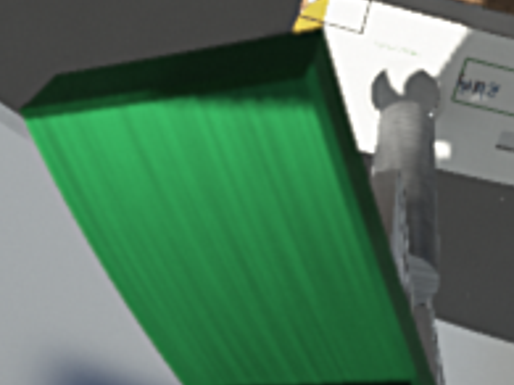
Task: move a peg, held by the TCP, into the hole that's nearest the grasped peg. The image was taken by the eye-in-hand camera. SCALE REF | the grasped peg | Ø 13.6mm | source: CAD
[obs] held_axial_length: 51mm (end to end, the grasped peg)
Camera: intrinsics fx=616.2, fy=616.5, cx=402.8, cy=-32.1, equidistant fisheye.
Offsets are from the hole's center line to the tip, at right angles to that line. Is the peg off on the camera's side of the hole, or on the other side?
the other side
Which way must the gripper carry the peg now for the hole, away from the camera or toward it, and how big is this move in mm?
Toward the camera, 5.4 mm.
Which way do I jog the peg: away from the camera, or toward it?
toward
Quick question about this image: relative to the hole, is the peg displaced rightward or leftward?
It's displaced rightward.
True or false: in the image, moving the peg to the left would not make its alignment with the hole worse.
True
